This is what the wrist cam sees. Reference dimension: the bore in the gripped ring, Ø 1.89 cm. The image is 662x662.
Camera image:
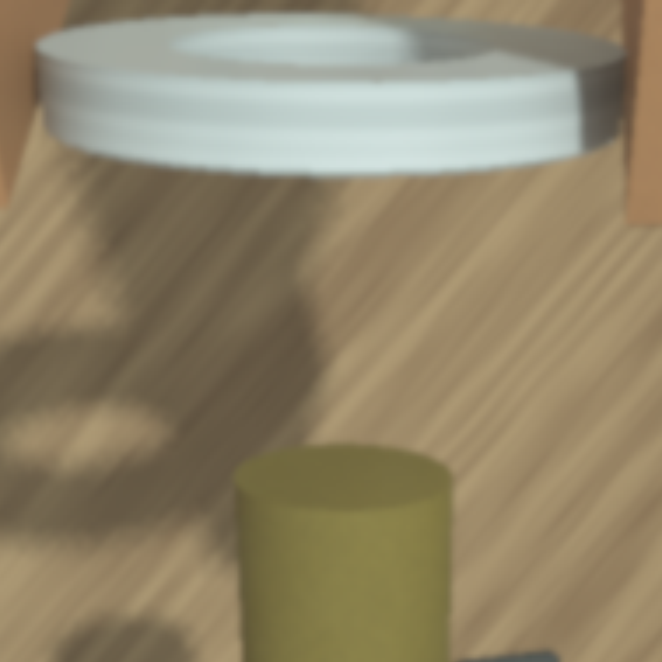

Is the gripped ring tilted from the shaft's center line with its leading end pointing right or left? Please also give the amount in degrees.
0 degrees

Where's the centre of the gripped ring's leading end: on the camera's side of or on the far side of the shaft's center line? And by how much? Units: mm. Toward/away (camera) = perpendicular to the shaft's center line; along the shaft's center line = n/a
2 mm to the camera's side

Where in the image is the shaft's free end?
[343, 475]

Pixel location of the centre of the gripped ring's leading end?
[334, 127]

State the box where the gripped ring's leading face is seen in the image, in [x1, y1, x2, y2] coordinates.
[46, 88, 619, 177]

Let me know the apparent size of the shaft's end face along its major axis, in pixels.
220

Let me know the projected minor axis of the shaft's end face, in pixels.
67

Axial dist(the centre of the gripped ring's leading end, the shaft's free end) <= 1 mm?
no

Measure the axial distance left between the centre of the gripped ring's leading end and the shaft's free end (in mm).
21

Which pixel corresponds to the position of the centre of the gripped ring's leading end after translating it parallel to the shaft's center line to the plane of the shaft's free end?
[339, 483]

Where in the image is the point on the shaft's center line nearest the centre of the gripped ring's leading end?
[339, 123]
